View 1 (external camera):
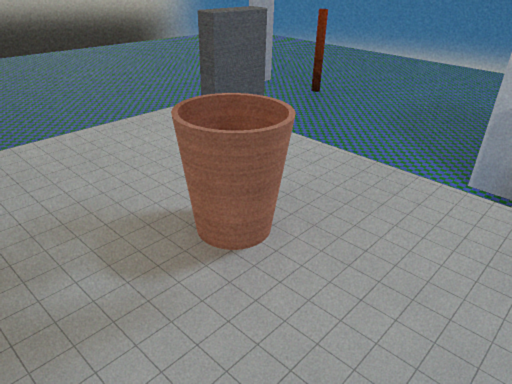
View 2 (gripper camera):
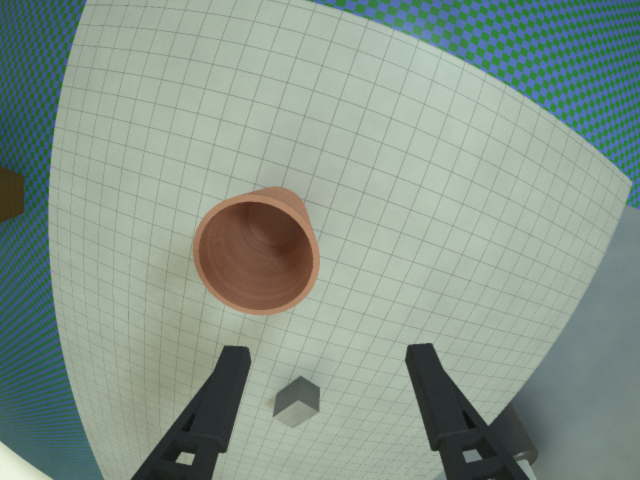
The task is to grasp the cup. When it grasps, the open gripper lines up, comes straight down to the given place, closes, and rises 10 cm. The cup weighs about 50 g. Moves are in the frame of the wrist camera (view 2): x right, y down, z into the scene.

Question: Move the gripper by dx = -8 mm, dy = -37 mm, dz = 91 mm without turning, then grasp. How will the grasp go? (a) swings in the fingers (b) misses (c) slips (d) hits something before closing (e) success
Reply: e

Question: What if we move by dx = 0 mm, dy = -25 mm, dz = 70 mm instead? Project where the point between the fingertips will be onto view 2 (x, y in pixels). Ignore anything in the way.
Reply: (324, 263)

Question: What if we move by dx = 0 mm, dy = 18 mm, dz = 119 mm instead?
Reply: (323, 319)

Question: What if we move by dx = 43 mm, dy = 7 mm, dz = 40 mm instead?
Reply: (420, 335)

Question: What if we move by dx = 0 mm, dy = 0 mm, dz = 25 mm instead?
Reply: (326, 334)
